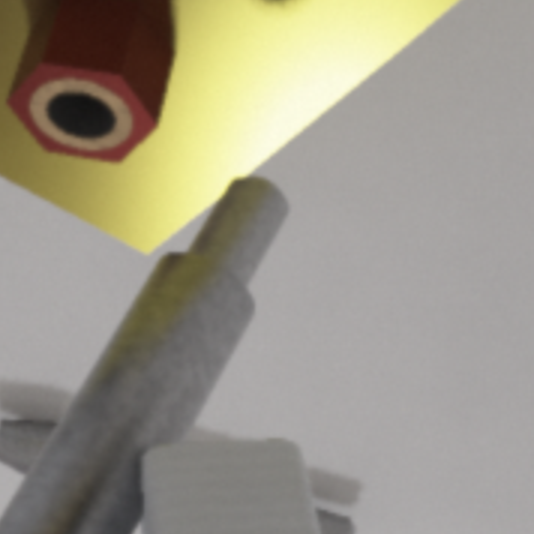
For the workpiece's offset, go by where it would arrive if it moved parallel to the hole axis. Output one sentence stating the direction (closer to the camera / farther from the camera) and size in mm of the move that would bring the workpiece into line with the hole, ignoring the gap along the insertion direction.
Move it 2.5 mm closer to the camera.

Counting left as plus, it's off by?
-16.0 mm

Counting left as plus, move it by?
16.0 mm

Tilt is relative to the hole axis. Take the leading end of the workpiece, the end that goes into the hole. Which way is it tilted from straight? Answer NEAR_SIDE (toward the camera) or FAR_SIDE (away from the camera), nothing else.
NEAR_SIDE

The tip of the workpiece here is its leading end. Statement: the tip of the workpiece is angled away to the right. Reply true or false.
true

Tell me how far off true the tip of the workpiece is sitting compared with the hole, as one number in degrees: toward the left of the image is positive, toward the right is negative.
-16°
